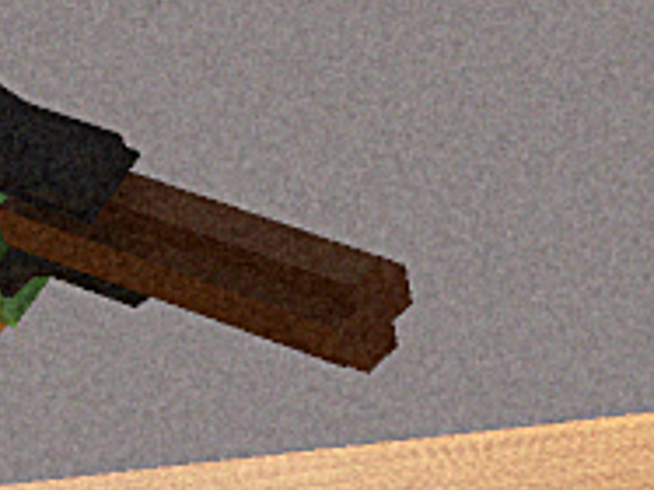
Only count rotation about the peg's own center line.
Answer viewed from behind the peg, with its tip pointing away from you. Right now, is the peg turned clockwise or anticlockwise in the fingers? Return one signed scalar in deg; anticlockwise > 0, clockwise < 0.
16
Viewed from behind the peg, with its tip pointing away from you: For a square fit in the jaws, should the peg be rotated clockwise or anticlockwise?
clockwise
